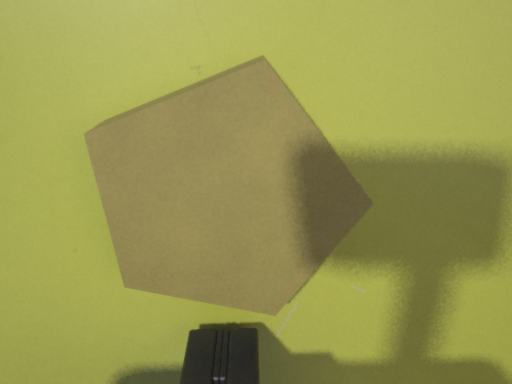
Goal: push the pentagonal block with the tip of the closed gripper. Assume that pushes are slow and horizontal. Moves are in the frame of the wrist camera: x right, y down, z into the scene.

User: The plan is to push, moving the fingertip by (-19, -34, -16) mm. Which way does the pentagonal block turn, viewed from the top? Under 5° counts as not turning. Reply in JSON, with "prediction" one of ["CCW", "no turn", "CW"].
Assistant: {"prediction": "CW"}

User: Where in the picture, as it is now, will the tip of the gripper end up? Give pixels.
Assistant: (154, 253)
